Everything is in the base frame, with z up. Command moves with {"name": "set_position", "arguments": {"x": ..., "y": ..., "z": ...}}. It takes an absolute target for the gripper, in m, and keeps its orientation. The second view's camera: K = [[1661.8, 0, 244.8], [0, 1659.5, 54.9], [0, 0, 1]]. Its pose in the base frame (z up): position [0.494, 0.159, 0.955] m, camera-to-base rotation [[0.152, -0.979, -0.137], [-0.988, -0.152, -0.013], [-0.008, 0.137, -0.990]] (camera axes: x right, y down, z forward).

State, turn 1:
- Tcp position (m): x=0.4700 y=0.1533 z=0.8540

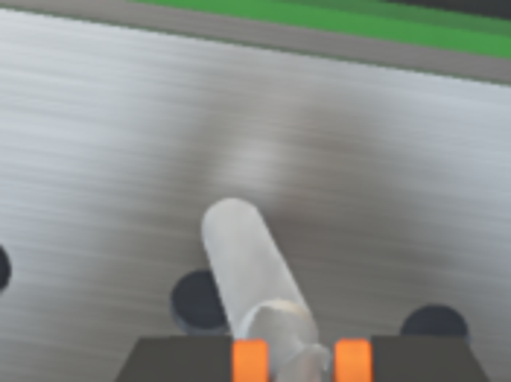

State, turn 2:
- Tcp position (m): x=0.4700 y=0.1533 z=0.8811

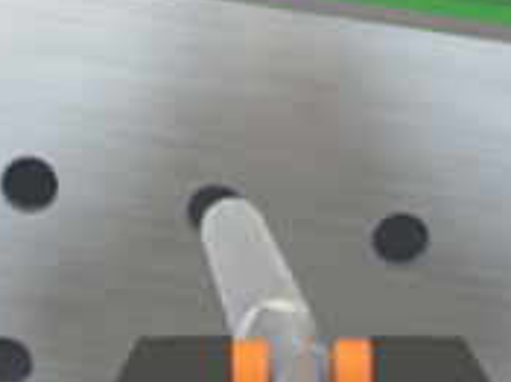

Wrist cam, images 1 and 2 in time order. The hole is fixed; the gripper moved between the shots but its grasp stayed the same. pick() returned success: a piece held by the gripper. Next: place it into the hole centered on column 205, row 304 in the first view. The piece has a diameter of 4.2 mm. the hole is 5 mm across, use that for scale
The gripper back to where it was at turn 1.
{"name": "set_position", "arguments": {"x": 0.4700, "y": 0.1533, "z": 0.8540}}
